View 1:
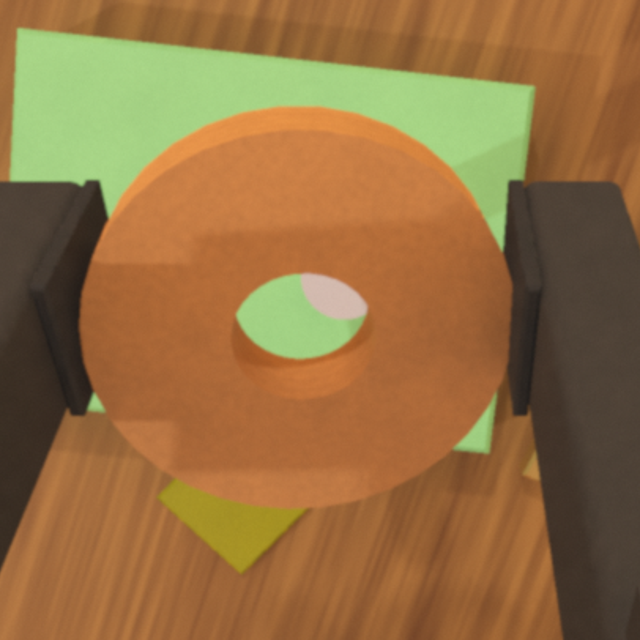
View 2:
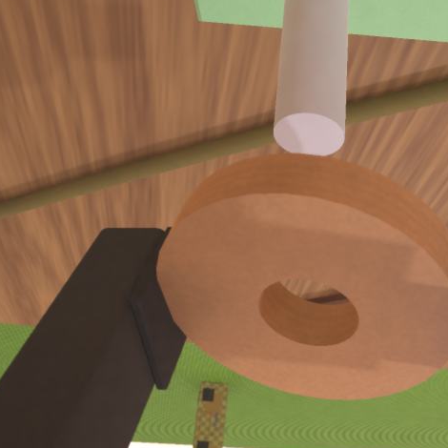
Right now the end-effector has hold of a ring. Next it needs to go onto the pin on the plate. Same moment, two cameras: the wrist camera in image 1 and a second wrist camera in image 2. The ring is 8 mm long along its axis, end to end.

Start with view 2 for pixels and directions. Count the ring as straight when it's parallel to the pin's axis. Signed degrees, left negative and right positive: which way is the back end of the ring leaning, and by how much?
-10°
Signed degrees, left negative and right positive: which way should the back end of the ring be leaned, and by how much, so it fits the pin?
+10°
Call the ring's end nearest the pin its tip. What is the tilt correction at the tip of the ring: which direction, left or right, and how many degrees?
Left, 10°
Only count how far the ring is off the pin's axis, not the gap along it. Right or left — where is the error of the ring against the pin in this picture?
Right
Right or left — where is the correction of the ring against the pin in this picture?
Left
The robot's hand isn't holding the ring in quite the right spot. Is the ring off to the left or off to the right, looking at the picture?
It's off to the right.
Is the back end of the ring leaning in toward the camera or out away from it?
toward
